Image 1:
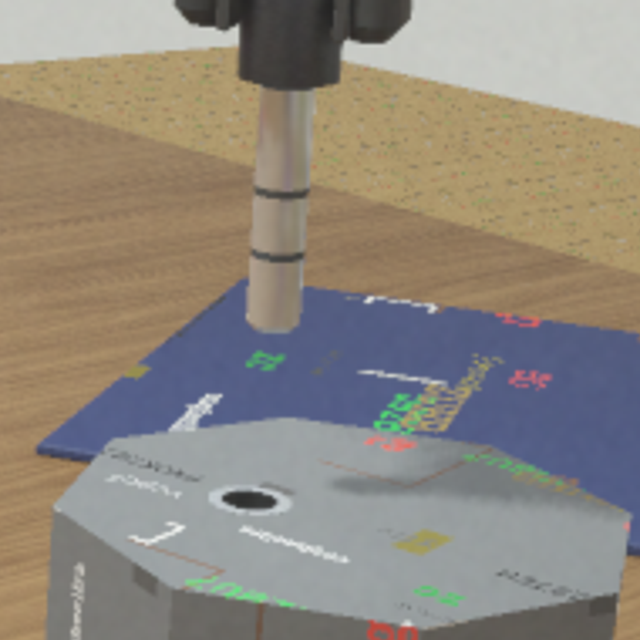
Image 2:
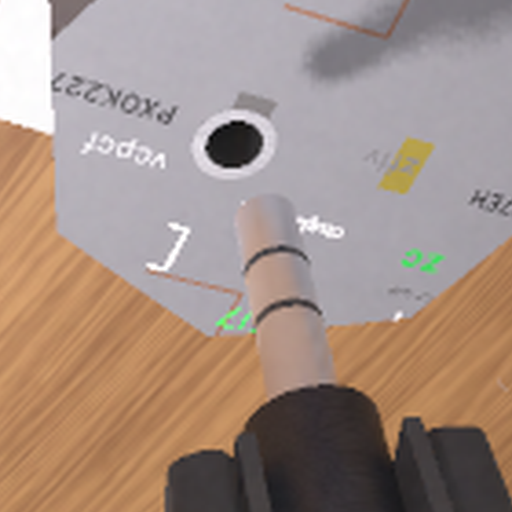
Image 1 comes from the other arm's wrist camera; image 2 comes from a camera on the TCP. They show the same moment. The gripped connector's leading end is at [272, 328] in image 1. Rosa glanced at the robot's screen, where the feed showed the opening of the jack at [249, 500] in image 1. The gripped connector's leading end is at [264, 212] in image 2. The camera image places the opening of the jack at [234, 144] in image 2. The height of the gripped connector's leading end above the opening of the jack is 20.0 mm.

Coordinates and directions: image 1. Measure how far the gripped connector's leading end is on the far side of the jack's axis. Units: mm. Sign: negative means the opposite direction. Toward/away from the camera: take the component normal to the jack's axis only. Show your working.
Image 1: leading end at [272, 328], jack at [249, 500]
Image 2: leading end at [264, 212], jack at [234, 144]
Let g be the gap along the axis, d the offset away from image 1's camera, and s the offset to the right in image 1
s ≈ 0.9 mm
In image 1 it looks 20.6 mm out along the axis: 0.94 g + 0.34 d = 20.6
In image 2 it looks 7.6 mm out along the axis: 0.58 g - 0.81 d + 0.05 s = 7.6
Solving: g = 20.1 mm, d = 5.1 mm
Answer: 5.1
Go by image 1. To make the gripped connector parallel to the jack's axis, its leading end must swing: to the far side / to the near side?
Near side
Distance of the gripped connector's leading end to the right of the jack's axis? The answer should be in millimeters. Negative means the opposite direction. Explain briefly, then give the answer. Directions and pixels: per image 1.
Leading end at [272, 328], jack at [249, 500]
Gap along the axis ≈ 20.0 mm
Pushed straight in, it lands at [258, 487]
Its miss has a component of 7.8 px right
Scale that way ≈ 8.33 px/mm
Offset = 7.8 / 8.33 = 0.9 mm
Answer: 0.9
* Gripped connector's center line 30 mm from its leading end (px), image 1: [288, 77]
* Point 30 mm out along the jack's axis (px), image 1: [270, 256]
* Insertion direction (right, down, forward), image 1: [-0.06, 0.95, 0.32]
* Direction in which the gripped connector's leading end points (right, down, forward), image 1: [-0.03, 0.94, 0.35]
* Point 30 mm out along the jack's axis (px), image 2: [276, 313]
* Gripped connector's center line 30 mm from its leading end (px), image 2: [311, 430]
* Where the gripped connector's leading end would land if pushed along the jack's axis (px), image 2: [236, 107]
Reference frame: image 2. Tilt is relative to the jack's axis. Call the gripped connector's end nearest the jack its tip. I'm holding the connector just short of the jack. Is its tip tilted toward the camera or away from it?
Toward the camera.
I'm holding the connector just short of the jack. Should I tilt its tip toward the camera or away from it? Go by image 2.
Away from the camera.
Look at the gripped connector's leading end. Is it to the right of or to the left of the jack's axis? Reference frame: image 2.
Right
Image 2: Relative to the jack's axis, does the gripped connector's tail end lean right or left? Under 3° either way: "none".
none
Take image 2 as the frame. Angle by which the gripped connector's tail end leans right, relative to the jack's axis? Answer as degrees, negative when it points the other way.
-1
